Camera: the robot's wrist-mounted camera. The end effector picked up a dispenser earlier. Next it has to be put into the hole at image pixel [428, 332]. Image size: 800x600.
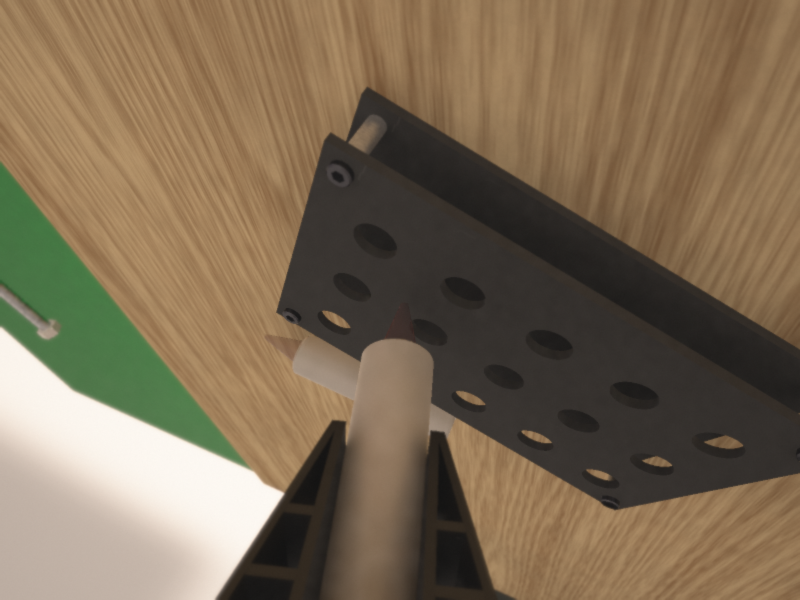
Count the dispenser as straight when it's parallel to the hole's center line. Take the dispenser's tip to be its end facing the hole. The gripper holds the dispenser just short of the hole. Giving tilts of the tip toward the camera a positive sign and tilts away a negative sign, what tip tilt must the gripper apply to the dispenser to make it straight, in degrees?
+12°
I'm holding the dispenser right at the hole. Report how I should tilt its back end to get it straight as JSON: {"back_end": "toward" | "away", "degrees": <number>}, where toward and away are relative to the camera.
{"back_end": "away", "degrees": 12}
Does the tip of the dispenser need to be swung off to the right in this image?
Yes.
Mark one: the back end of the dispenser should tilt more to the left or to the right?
left
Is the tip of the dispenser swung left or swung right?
It's swung left.
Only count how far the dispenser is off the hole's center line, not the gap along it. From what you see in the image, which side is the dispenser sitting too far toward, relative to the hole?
The left
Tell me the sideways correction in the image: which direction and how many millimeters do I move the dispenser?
Right, 8.8 mm
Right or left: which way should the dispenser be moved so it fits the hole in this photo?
right
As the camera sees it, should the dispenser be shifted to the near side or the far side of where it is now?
the far side
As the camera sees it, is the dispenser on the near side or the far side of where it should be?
the near side
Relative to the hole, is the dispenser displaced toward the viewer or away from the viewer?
Toward the viewer
